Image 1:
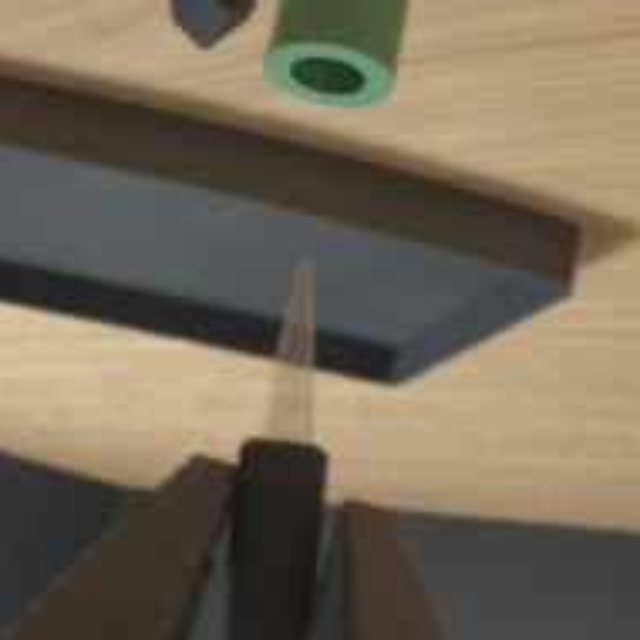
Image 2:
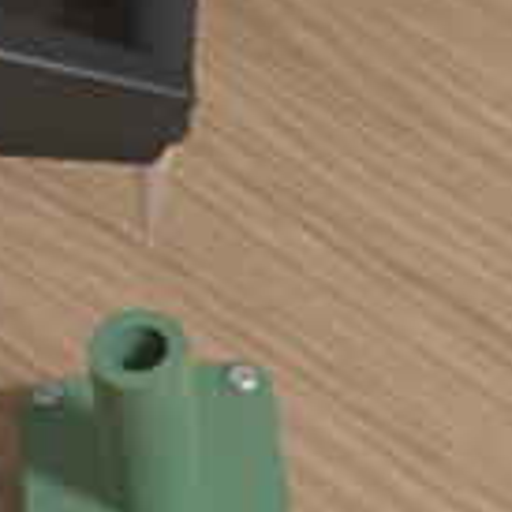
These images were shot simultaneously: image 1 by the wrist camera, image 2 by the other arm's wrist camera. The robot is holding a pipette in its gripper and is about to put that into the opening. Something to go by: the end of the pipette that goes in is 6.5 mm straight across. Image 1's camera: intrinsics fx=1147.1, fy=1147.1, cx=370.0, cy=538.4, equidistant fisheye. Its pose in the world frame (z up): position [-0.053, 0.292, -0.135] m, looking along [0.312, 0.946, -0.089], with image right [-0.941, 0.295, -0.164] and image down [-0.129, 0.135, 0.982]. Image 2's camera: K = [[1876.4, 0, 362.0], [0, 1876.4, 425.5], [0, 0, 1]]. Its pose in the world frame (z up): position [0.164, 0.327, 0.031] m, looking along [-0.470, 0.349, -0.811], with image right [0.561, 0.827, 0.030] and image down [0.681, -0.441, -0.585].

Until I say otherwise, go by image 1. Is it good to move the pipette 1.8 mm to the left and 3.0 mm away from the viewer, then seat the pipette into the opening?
Not yet. That move goes the wrong way. Swing the pipette's back end 4° to the left and 6° toward the viewer, pivoting on its tip. Shift the pipette 1.8 mm to the left and 3.0 mm toward the viewer. Then slide it straight in.
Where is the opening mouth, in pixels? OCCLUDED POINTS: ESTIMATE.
x=328, y=76
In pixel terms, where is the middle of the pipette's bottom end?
x=306, y=259
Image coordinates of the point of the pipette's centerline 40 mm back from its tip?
x=267, y=603
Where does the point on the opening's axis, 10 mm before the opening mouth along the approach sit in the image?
x=312, y=150
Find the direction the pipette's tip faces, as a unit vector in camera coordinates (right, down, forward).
[0.11, -0.99, -0.02]
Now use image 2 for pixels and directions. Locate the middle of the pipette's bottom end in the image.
x=147, y=241
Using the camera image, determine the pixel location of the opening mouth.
x=138, y=348
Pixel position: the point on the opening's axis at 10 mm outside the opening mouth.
x=133, y=307
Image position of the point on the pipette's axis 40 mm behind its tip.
x=156, y=21
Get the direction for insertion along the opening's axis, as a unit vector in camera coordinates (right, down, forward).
[-0.03, 0.58, 0.81]
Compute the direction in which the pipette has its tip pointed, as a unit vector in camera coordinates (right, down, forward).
[-0.12, 0.65, 0.75]
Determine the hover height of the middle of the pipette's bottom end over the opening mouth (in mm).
22.4 mm
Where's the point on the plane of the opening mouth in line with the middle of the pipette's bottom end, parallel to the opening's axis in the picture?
x=156, y=337
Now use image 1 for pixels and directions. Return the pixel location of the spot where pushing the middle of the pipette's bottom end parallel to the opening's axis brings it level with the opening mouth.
x=340, y=90
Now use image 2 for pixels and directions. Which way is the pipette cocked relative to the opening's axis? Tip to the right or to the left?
Left
